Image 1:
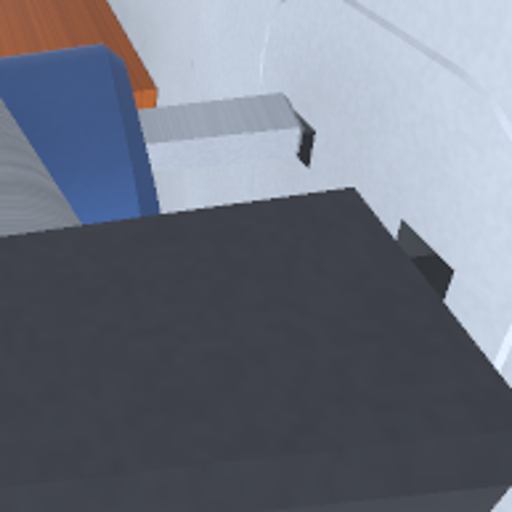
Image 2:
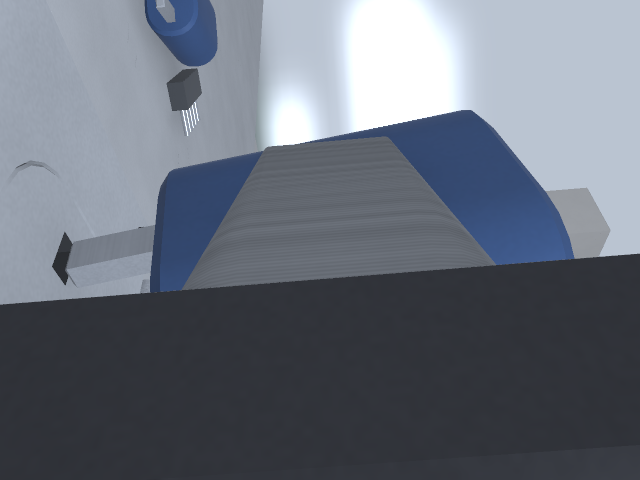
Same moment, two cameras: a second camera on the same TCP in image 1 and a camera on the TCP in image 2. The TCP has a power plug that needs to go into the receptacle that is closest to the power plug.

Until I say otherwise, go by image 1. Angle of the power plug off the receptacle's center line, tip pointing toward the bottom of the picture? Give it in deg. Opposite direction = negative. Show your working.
Tip at (328, 193)
20 mm back along its center line: (110, 212)
If it were straight, that would be at (115, 223)
The difference has a component of 11.1 px toward the top of the picture
At about 10.09 px/mm, that's 11.1 / 10.09 = 1.1 mm
Its tail end leans asin(1.1 / 20) = 3° that way, so its tip points toward the bottom of the picture
Final answer: 3
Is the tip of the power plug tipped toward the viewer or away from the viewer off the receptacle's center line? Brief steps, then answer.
If it were straight, the power plug would be seen about 65° from end-on
It's seen about 72° from end-on
Its tail end leans 72 - 65 = 7° away from the viewer, so its tip points toward the viewer
Final answer: toward
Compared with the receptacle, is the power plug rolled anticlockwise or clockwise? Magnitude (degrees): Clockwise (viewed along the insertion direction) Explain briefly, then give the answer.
Across its tip, its midline runs from (325, 208) to (332, 177)
Matched to the receptacle, that would run from (325, 210) to (331, 175)
So it's rolled about 7° clockwise
Final answer: 7 deg clockwise
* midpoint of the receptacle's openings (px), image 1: (350, 191)
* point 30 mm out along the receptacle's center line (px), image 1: (32, 235)
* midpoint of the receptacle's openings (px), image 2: (43, 319)
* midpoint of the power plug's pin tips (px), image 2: (58, 319)
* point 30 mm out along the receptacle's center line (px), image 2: (260, 302)
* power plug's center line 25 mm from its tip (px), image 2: (236, 281)
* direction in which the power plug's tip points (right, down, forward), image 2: [-0.98, 0.21, -0.04]
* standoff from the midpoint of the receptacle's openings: 2.0 mm
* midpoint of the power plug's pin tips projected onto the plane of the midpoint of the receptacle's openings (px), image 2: (44, 320)
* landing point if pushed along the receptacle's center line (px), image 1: (350, 190)
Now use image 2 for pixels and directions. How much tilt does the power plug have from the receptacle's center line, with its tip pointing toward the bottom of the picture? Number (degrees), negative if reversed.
8
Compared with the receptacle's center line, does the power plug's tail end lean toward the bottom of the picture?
no
